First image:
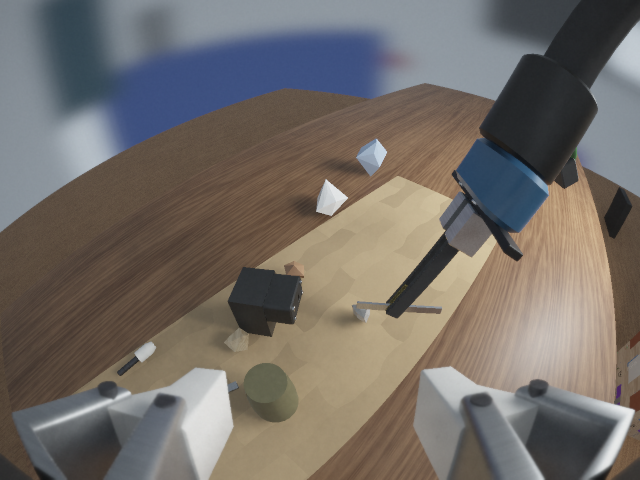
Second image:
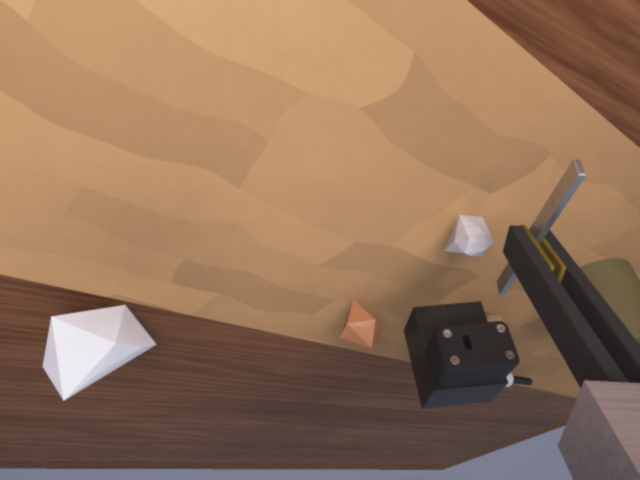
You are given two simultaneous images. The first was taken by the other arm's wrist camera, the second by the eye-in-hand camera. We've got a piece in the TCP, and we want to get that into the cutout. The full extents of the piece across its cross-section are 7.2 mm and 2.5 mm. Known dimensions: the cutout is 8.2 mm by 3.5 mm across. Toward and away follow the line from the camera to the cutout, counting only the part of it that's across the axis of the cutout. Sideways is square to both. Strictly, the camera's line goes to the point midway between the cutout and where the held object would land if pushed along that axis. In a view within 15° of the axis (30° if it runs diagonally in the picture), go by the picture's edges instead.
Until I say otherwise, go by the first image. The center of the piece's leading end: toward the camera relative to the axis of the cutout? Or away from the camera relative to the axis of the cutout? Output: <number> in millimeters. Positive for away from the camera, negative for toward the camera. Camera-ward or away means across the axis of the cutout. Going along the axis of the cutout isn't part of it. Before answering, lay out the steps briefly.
The first image: tip at [356, 304], cutout at [298, 297]
The second image: tip at [500, 288], cutout at [467, 341]
Let g be the gap along the axis, d the offset away from the first image's camera, and s the offset downward in the first image
s ≈ 1.5 mm
In the first image it looks 53.3 mm out along the axis: 0.98 g + 0.2 d = 53.3
In the second image it looks -0.9 mm across the axis (right is positive): -0.99 d + 0.14 s = -0.9
Solving: g = 54.2 mm, d = 1.1 mm
Final answer: 1.1

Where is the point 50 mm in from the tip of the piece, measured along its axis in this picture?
[410, 308]

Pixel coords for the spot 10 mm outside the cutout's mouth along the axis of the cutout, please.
[309, 298]

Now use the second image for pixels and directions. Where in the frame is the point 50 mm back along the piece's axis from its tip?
[543, 222]

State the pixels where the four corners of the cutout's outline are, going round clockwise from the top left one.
[461, 335], [468, 334], [472, 348], [466, 349]

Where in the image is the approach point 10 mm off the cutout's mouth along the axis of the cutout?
[472, 333]

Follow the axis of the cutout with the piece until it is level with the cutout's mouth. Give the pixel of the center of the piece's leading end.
[466, 338]

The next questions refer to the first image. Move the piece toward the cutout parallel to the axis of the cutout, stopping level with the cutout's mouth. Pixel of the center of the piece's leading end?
[298, 298]
